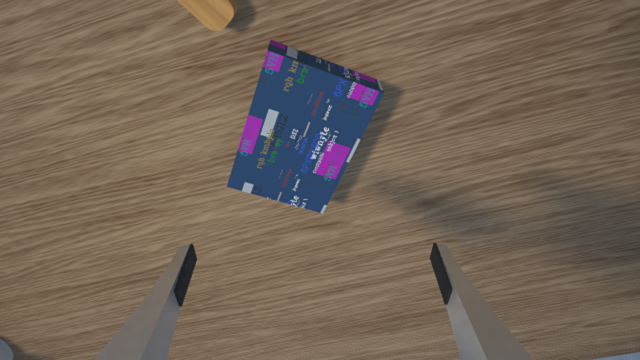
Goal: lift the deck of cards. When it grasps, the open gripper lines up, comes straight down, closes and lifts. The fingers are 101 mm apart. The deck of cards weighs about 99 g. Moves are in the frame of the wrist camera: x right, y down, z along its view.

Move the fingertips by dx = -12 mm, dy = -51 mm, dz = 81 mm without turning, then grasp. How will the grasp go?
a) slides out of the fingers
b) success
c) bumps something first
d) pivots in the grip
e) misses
b

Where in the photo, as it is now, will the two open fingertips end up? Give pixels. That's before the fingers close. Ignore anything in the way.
(218, 147) and (376, 147)

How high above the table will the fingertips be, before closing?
10 mm
